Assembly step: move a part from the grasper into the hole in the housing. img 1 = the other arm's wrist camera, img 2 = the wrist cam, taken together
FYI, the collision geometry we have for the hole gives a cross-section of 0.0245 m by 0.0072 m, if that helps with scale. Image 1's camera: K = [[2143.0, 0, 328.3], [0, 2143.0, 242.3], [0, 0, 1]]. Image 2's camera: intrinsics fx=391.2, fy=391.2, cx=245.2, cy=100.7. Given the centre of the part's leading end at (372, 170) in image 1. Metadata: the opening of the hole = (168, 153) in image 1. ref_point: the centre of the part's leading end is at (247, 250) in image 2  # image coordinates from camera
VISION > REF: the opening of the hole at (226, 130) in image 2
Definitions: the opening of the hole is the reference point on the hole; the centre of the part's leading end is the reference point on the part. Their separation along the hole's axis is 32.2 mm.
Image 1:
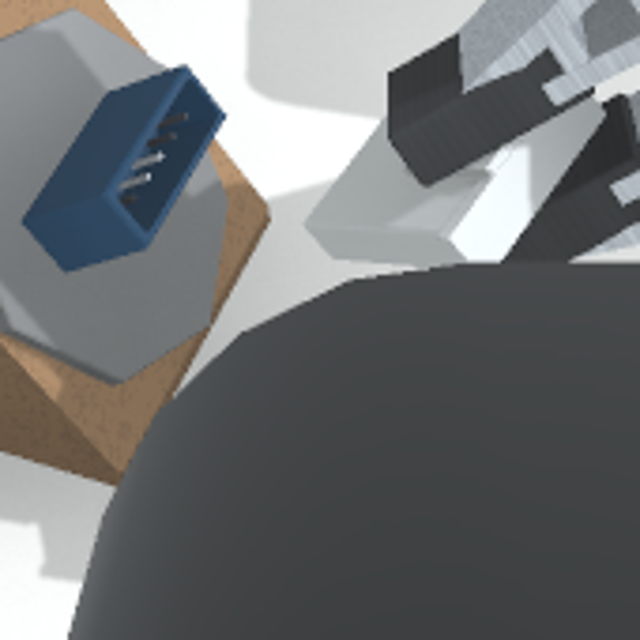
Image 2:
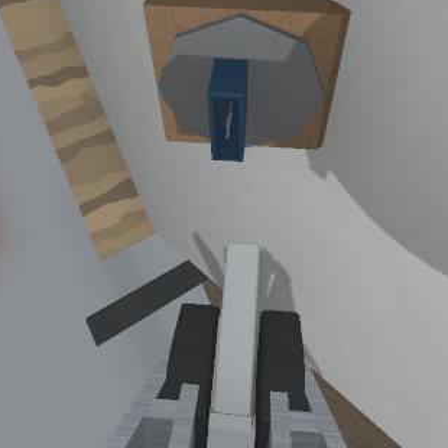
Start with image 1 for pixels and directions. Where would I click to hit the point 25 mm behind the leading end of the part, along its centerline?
(502, 173)

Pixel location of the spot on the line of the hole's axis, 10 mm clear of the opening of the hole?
(223, 135)

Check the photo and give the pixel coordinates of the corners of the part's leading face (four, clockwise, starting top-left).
(410, 80), (441, 118), (333, 261), (300, 224)

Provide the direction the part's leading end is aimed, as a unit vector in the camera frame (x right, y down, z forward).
[-0.57, -0.04, 0.82]

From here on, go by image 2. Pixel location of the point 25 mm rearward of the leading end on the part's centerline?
(238, 382)

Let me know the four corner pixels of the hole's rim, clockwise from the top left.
(212, 97), (239, 98), (239, 159), (215, 158)

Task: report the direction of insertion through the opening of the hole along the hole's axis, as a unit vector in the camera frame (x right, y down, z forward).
[0.06, -0.66, 0.75]

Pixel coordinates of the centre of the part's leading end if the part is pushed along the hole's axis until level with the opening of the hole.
(253, 146)

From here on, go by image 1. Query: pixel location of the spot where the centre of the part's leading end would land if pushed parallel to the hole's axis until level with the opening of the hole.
(186, 225)

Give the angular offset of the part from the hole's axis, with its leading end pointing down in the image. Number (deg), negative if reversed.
-10

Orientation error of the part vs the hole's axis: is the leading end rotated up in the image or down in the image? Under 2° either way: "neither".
Up

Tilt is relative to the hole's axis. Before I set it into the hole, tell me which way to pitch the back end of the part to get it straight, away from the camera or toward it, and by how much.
Away from the camera by 19°

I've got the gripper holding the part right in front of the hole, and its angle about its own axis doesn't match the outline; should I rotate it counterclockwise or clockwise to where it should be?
Rotate it 3° clockwise.

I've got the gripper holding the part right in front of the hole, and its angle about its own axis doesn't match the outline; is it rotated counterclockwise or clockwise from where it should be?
It's rotated 3° counterclockwise from where it should be.

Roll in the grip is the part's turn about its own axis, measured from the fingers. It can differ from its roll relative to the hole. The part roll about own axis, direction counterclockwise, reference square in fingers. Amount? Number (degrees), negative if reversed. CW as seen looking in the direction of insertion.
4

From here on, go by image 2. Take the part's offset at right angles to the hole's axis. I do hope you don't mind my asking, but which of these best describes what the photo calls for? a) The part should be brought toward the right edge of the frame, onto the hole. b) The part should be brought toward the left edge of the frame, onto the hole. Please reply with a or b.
b
